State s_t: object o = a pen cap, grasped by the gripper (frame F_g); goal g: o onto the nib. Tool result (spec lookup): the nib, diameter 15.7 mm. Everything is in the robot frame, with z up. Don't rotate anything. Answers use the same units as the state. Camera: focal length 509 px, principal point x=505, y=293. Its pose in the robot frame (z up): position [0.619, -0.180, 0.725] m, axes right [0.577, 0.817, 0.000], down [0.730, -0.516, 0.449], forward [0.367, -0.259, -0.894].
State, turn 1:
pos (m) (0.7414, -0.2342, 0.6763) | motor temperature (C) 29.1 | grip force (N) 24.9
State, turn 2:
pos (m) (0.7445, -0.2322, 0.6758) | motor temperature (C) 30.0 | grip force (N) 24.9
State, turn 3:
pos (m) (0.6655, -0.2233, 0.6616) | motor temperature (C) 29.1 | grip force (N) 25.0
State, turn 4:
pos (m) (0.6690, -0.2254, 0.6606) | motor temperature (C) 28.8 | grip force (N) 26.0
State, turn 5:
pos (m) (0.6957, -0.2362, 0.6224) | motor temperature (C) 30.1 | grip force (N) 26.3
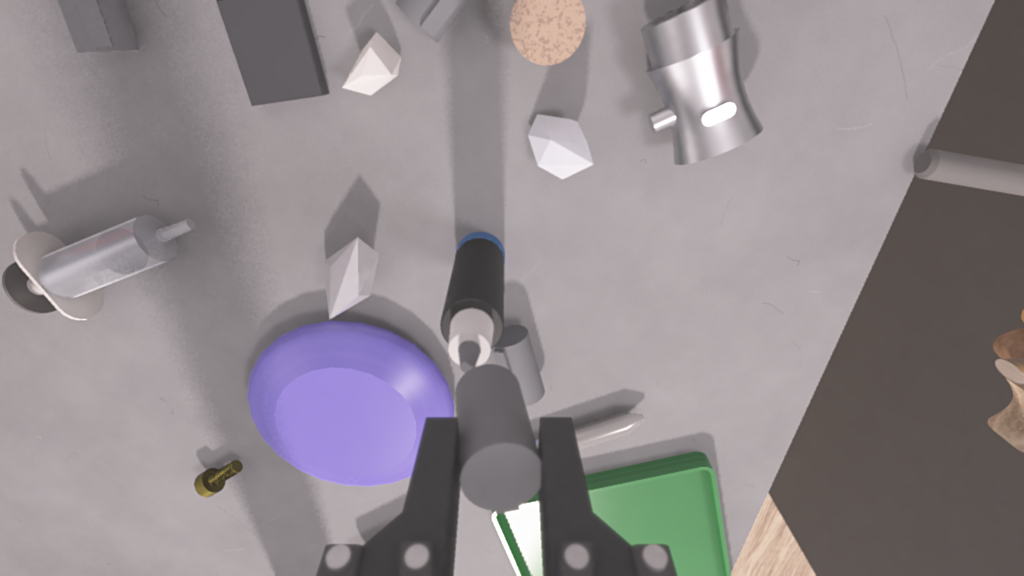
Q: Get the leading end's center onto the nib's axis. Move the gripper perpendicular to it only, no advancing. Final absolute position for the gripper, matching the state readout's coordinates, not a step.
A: (0.6886, -0.2394, 0.6224)

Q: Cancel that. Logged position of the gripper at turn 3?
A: (0.6655, -0.2233, 0.6616)
